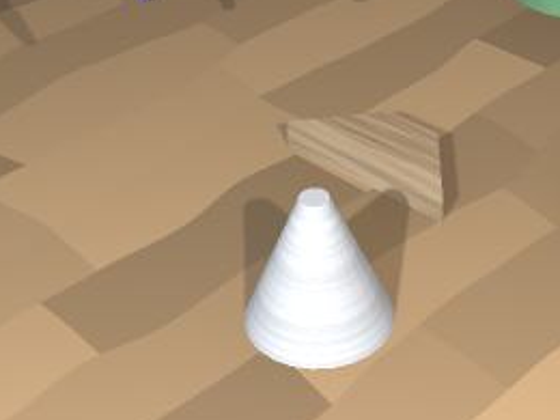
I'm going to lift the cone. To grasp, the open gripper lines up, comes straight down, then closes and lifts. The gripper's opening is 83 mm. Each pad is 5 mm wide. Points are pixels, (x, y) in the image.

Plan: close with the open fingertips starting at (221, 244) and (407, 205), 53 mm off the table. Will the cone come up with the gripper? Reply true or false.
true
